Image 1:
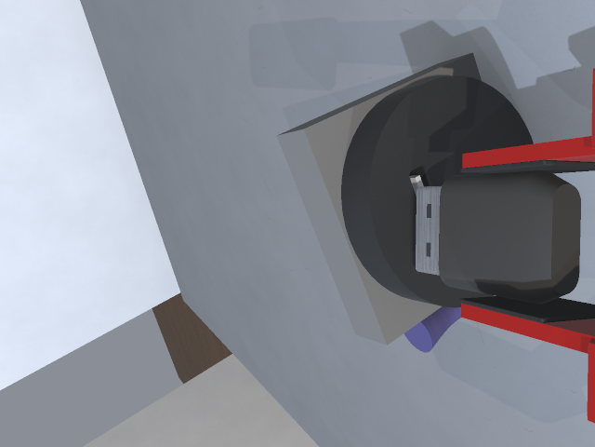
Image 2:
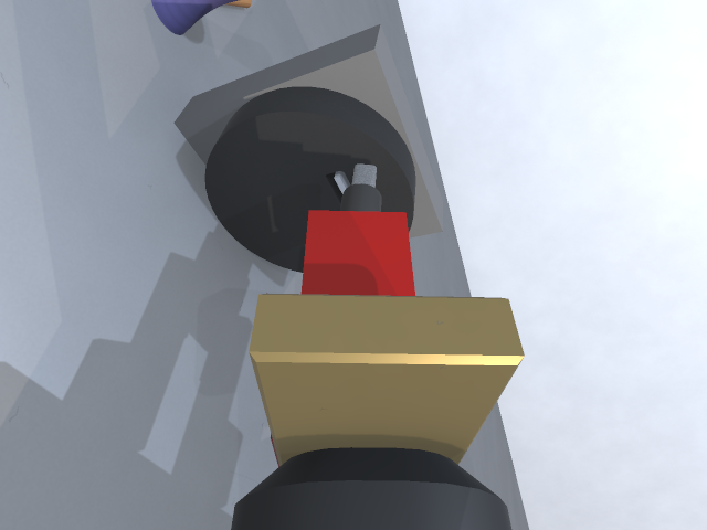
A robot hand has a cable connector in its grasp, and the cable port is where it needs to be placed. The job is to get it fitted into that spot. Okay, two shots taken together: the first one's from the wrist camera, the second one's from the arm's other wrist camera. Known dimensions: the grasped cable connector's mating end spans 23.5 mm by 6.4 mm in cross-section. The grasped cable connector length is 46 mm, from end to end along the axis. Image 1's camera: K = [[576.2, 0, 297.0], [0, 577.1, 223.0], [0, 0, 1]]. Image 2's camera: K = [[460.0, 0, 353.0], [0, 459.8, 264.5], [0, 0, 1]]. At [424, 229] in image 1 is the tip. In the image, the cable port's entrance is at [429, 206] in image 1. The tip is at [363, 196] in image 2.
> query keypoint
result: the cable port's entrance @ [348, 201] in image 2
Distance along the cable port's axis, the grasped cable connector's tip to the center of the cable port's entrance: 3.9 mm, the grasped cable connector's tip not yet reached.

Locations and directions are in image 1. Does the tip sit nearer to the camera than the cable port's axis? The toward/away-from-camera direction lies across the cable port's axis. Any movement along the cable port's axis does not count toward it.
yes
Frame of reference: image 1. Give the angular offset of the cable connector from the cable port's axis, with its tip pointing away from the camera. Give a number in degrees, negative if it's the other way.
2
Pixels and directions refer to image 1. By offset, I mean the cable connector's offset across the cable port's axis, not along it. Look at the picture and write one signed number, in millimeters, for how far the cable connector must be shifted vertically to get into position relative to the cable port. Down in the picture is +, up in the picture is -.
-6.5 mm
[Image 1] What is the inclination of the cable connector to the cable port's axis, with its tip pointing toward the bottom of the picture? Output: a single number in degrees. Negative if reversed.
-1
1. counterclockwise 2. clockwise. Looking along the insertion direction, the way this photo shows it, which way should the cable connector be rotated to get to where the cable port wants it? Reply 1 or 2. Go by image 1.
1
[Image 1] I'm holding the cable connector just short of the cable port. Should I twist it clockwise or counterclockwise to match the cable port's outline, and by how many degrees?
Counterclockwise, 25 degrees.
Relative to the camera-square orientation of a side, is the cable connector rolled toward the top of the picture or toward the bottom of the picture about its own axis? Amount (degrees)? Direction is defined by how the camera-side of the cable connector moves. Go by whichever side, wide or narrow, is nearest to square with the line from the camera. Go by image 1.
4° down
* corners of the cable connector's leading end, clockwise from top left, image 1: [416, 186], [434, 187], [433, 270], [414, 271]
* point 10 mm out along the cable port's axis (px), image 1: [454, 206]
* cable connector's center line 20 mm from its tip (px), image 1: [476, 232]
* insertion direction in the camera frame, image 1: [-0.48, -0.03, 0.88]
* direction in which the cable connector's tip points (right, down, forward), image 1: [-0.44, -0.04, 0.90]
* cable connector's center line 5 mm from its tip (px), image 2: [362, 206]
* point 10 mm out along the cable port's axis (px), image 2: [343, 222]
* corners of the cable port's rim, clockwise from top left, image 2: [323, 175], [343, 170], [371, 225], [353, 229]
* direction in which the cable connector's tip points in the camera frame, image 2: [0.09, -0.74, 0.67]
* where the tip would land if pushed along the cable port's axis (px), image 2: [365, 187]
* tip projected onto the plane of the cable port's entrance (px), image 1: [415, 228]
